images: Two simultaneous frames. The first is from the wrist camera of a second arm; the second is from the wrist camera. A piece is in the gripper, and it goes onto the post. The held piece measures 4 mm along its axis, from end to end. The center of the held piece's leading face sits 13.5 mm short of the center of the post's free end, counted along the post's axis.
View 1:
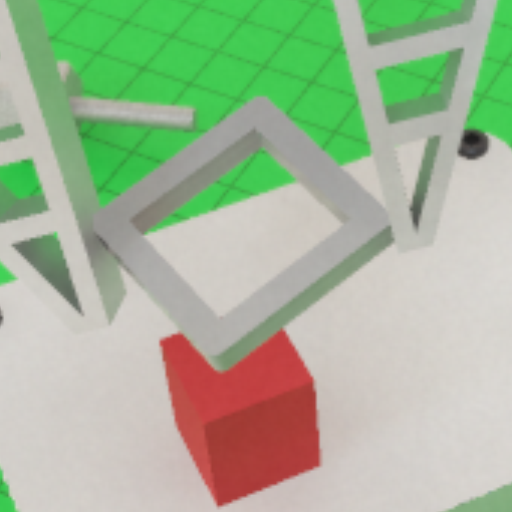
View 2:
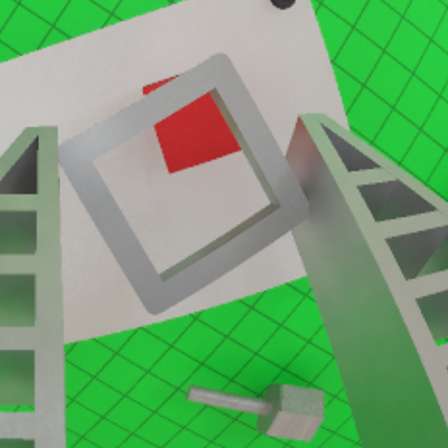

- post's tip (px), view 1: (236, 360)
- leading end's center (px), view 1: (246, 238)
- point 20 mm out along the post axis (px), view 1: (221, 252)
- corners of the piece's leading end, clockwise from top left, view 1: (95, 238), (268, 112), (402, 238), (221, 377)
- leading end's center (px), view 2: (184, 183)
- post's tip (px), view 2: (198, 118)
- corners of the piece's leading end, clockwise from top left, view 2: (51, 149), (216, 53), (302, 210), (146, 309)
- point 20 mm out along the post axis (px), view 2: (211, 133)
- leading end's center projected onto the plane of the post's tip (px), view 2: (179, 165)
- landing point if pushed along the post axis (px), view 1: (254, 309)
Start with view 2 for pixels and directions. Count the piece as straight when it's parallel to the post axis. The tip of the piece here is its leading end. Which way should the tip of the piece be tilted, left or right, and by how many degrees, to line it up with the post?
Right, 10 degrees
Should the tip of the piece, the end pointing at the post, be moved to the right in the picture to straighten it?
Yes
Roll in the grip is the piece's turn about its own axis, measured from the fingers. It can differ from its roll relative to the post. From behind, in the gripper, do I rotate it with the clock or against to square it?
with
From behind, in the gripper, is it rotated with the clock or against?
against
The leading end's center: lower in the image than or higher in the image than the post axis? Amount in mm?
8.0 mm lower
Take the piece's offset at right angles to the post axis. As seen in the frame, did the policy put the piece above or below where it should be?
Below
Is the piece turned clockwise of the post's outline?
No.
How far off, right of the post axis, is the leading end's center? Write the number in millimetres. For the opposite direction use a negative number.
-3.0
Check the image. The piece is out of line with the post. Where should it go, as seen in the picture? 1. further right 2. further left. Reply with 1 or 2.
1
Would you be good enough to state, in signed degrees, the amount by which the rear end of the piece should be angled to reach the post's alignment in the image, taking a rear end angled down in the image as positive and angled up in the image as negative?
+7°
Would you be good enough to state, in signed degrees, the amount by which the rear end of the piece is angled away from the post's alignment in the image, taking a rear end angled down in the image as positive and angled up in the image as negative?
-7°
